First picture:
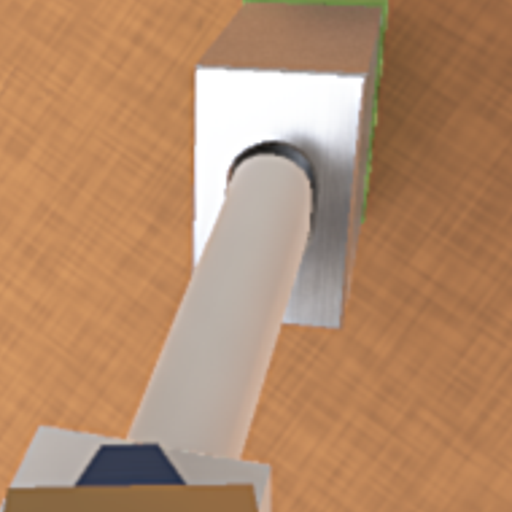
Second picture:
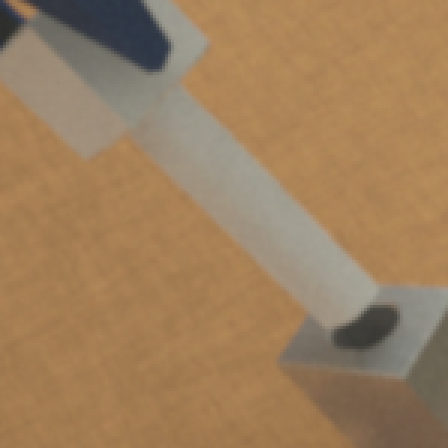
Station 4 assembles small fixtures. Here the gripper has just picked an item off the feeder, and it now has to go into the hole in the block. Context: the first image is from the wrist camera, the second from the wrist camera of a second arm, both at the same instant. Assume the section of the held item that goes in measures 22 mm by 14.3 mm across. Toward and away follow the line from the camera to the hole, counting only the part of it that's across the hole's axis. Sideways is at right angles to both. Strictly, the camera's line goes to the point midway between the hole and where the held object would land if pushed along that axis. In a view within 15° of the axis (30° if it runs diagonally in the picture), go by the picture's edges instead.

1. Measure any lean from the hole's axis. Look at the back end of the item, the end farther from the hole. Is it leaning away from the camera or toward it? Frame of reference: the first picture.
Away

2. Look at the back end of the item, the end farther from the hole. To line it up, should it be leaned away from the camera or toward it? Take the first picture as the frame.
Toward it

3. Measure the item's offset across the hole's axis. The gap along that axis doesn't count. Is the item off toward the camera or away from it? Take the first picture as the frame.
toward
